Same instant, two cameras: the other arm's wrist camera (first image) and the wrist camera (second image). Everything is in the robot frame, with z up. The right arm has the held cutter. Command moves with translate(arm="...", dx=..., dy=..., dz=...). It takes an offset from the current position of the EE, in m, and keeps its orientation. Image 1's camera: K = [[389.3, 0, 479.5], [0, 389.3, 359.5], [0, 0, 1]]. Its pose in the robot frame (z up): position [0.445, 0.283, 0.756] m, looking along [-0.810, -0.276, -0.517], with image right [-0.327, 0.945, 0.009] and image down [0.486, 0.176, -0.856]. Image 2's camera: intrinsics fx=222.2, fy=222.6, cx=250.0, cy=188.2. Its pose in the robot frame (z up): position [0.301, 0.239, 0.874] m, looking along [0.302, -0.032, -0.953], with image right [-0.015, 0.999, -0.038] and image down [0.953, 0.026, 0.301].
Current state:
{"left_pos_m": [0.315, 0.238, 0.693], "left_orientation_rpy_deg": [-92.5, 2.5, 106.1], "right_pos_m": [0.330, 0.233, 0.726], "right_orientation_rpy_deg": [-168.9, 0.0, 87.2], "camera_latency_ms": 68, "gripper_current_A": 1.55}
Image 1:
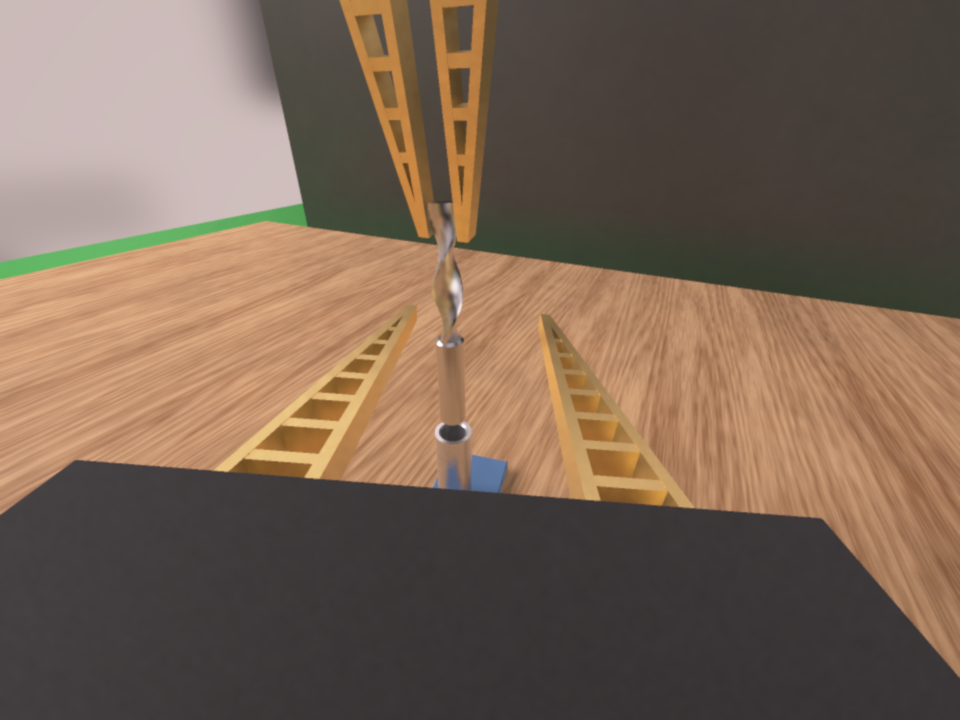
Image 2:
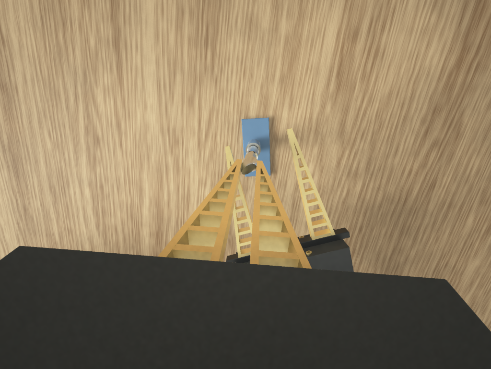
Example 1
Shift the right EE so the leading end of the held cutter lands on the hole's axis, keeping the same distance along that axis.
translate(arm="right", dx=0.000, dy=0.000, dz=0.000)

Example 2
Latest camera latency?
68 ms

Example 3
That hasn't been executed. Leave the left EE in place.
translate(arm="left", dx=0.000, dy=0.000, dz=0.000)
